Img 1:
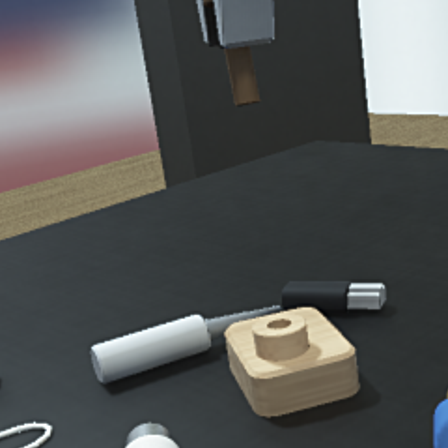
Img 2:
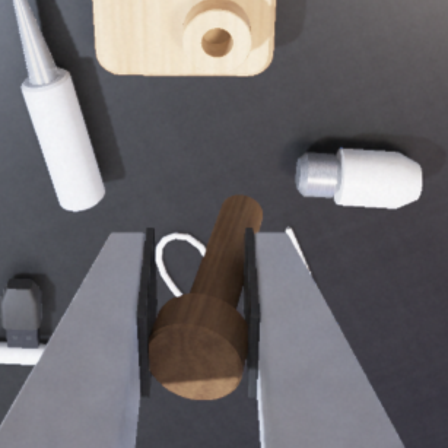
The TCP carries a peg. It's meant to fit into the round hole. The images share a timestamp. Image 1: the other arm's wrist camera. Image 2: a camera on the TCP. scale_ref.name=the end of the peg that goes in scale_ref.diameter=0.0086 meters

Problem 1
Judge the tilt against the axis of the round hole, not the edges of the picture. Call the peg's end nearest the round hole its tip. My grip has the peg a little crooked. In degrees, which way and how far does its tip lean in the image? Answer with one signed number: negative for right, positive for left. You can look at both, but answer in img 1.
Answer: -3°

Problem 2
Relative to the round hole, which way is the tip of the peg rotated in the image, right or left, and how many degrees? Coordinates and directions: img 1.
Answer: Right, 3 degrees

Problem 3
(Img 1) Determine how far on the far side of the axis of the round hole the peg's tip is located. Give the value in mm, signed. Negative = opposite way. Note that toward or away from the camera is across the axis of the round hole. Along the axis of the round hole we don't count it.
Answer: -4.4

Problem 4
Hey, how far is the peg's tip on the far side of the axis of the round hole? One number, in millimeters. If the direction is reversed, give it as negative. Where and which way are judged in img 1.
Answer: -4.4

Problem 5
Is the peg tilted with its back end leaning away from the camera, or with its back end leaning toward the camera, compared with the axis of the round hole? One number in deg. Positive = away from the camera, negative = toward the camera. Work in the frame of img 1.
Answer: 12
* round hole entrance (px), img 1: (279,324)
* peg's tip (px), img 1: (247,103)
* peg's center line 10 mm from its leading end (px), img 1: (242,73)
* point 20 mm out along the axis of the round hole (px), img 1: (272,273)
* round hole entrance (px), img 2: (217,42)
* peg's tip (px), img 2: (241,212)
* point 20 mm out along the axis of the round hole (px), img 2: (217,72)
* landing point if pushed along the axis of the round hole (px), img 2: (231,47)
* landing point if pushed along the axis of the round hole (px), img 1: (278,329)
